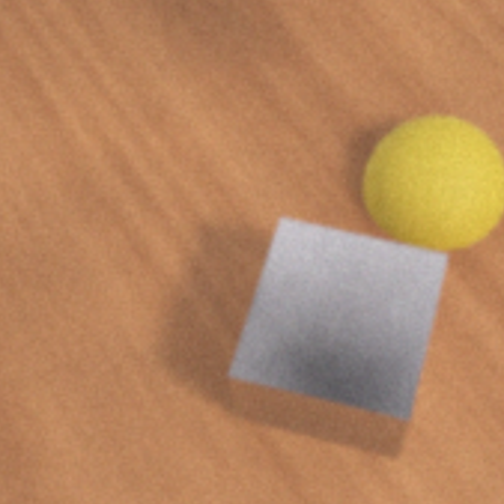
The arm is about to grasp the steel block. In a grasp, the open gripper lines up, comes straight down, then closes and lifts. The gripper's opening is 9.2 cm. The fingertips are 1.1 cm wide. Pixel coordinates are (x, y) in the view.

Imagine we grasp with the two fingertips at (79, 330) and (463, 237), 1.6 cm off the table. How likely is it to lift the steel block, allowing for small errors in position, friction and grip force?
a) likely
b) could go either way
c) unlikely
c
